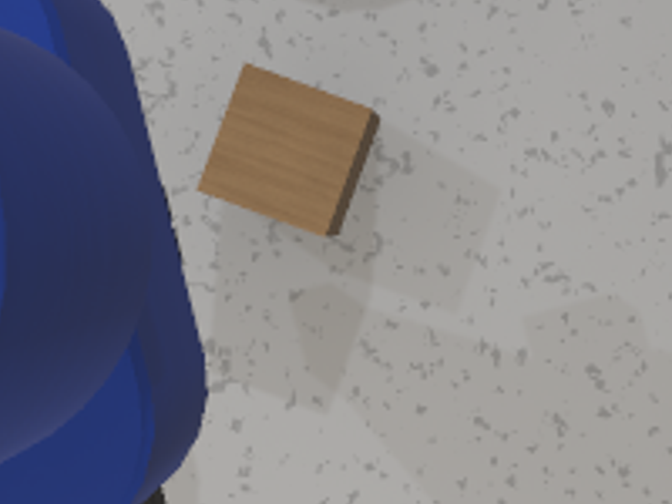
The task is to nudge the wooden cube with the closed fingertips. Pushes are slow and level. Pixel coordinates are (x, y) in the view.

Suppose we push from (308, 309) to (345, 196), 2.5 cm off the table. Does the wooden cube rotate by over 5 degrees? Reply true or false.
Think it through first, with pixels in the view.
In the view, it goes mostly up.
The center of mass is at (293, 152). Projected to the push's height, it's at (287, 150).
The push's line passes right of the center of mass.
Pushing up, right of the center of mass, turns it counterclockwise.
Answer: true
